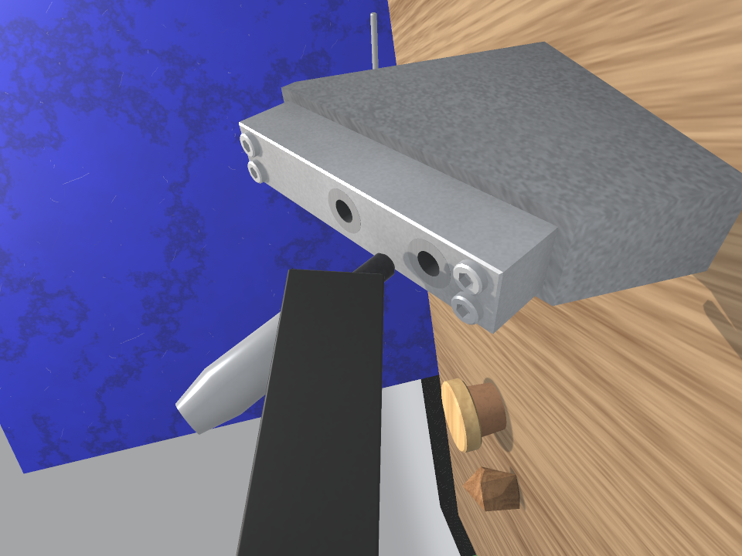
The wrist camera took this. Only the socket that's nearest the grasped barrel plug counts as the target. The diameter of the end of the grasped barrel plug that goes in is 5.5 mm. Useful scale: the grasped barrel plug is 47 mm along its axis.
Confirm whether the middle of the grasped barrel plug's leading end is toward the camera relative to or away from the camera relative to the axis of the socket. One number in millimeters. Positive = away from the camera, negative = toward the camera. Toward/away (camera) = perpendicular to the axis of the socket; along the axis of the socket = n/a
6.2
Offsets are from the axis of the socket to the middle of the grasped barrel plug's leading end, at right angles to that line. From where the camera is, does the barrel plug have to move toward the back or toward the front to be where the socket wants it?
front
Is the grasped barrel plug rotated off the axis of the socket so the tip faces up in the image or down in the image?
up
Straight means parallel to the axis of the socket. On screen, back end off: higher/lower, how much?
Lower, 3°
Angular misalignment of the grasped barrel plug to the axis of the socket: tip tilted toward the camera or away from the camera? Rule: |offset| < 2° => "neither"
toward
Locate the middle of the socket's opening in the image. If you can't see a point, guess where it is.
[428, 263]
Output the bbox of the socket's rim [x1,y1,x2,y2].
[417, 250, 439, 276]
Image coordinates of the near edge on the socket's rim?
[435, 259]
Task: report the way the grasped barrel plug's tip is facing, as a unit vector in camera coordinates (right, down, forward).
[0.74, -0.58, 0.35]
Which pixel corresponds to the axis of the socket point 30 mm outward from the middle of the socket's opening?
[305, 353]
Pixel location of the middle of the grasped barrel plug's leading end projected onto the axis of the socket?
[415, 273]
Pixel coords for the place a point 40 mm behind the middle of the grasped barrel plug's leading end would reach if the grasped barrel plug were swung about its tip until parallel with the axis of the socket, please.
[213, 382]
